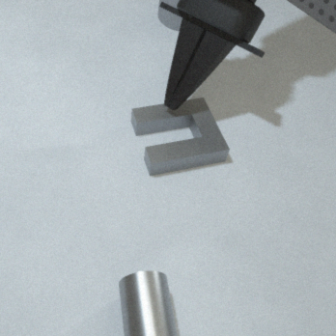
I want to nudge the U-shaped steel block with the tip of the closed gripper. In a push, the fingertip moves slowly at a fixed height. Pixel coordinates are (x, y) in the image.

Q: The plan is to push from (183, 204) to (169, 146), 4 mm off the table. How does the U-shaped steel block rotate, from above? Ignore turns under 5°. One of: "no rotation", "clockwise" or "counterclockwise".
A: clockwise
